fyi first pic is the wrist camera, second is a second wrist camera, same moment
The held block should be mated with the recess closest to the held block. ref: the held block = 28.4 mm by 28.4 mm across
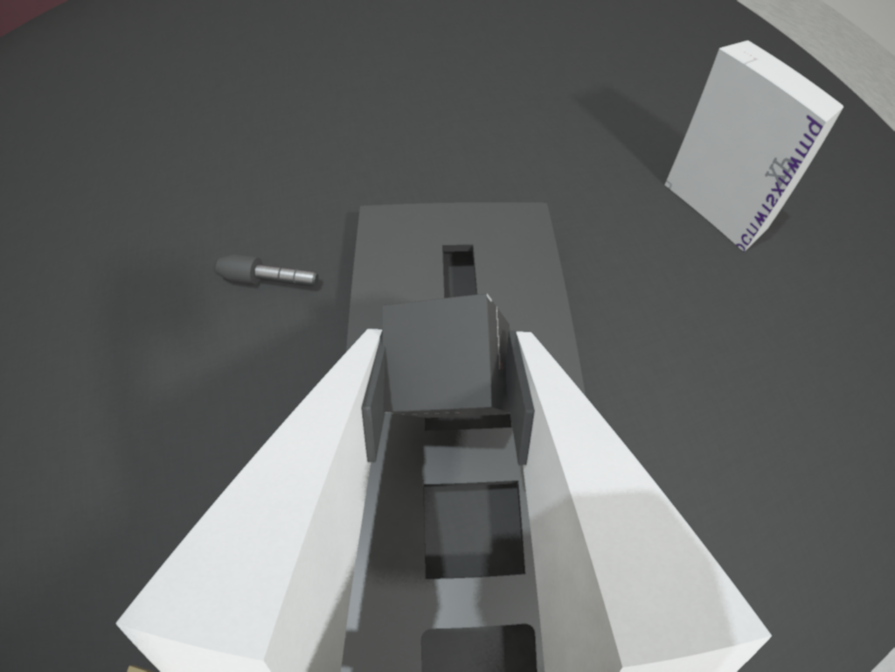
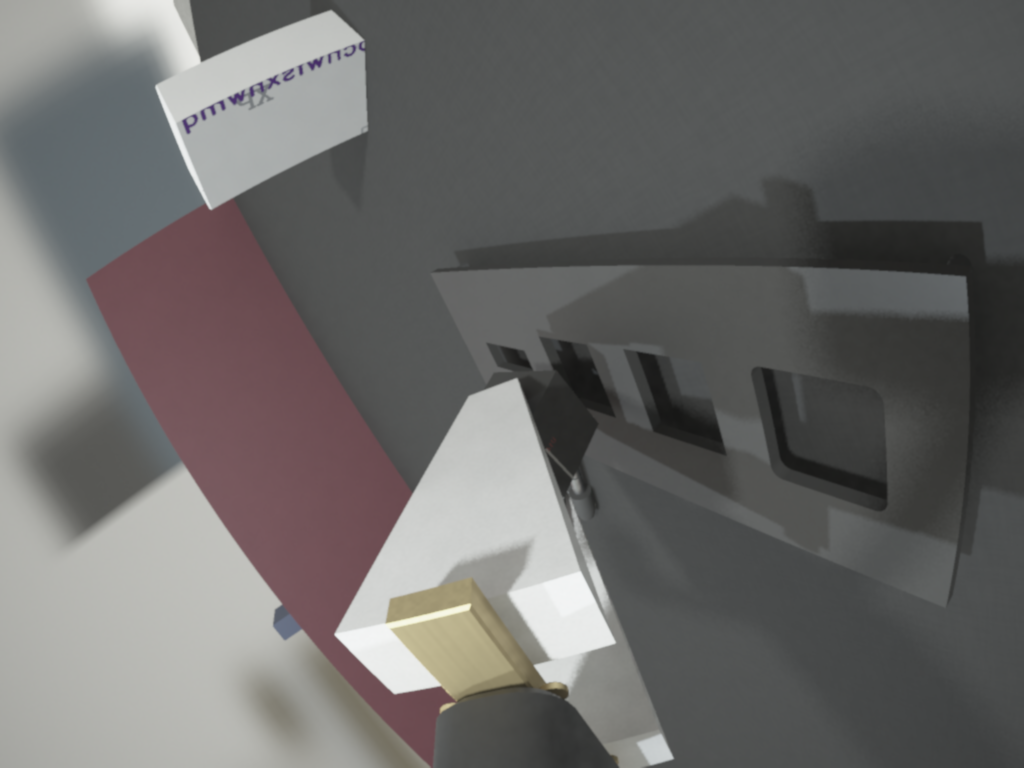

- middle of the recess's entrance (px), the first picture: (466, 389)
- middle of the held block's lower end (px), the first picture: (468, 371)
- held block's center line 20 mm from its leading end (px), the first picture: (450, 362)
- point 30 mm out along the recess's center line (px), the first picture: (470, 347)
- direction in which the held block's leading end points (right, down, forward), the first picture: [0.28, 0.20, 0.94]
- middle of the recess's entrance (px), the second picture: (576, 375)
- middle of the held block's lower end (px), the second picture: (546, 397)
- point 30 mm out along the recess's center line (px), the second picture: (510, 423)
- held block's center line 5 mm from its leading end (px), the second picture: (540, 409)
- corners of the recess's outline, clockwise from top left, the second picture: (538, 336), (586, 344), (616, 418), (567, 402)
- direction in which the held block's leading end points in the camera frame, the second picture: [0.44, -0.78, 0.44]
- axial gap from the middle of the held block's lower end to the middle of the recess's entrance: 14 mm
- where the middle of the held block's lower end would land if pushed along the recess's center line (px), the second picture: (576, 375)
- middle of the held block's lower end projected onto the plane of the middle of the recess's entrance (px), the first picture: (466, 389)
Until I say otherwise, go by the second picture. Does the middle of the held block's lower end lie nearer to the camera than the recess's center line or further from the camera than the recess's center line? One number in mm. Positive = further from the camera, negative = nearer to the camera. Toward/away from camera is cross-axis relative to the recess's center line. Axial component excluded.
0
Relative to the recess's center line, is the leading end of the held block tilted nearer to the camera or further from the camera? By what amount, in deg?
7° further
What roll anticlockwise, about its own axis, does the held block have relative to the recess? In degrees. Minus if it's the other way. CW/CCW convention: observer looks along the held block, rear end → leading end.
-3
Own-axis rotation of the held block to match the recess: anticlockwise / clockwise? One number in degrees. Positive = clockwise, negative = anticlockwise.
-3
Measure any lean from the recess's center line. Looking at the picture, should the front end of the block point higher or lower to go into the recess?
lower
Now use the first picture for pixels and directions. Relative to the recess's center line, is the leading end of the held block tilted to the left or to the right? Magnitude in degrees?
15° right
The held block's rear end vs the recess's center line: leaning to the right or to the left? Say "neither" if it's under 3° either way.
left
